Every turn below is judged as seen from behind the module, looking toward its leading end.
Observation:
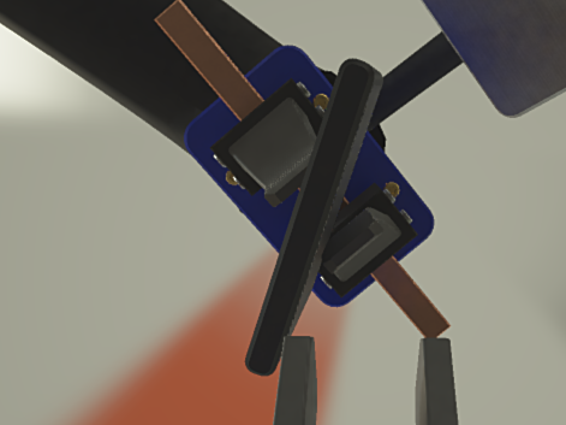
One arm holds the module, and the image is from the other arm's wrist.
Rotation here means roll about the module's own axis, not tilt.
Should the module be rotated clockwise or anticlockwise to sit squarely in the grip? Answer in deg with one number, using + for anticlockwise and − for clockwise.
32

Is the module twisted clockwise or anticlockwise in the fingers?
clockwise
